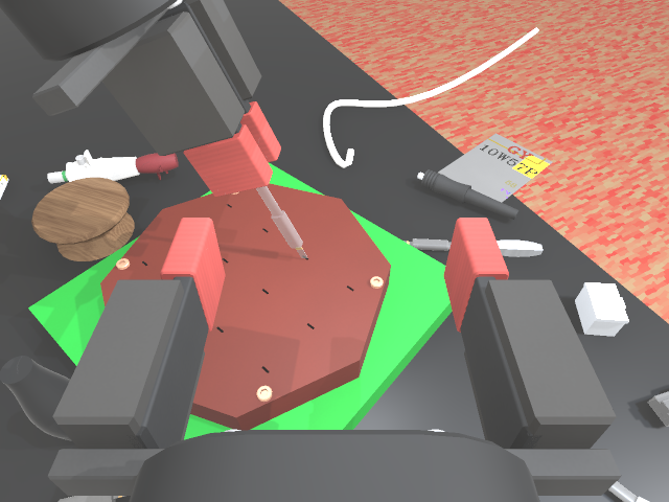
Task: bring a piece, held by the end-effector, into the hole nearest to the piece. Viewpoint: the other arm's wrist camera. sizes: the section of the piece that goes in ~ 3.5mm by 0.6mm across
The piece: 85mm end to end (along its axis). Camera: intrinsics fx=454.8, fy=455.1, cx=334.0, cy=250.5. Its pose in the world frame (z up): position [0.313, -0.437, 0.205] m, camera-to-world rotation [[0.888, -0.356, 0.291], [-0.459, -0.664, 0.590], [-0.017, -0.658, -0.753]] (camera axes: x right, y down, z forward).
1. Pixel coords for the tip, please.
(304, 257)
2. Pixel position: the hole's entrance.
(305, 257)
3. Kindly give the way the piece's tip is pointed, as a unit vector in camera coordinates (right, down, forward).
[0.35, 0.65, 0.67]
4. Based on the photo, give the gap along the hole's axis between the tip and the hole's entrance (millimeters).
1.2
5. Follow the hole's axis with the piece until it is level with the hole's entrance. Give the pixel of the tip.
(304, 259)
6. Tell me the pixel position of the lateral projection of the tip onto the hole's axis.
(305, 256)
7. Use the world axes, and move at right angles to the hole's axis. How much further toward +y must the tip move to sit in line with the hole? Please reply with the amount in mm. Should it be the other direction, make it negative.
0.9
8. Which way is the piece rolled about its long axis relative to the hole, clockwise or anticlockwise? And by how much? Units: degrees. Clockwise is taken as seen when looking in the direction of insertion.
Hard to tell from this view: probably between 1 degree anticlockwise and 48 degrees anticlockwise. I'd look again from closer, or from another side.
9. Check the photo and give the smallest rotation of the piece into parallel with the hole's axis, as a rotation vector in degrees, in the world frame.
[12, 16, 0]
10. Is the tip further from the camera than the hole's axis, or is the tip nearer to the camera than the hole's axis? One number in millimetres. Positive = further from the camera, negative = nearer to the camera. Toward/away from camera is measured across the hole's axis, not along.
-1.1
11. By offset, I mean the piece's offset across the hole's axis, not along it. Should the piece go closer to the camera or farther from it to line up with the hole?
Farther
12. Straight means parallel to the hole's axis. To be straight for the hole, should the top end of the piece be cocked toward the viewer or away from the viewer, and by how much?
Toward the viewer, 5°
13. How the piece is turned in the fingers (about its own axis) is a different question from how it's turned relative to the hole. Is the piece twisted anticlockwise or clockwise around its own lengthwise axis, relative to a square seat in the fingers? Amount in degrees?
Unclear from this view: somewhere between 35 degrees clockwise and 11 degrees anticlockwise. I'd look again from closer, or from another side.
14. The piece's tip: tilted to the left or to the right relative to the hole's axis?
right
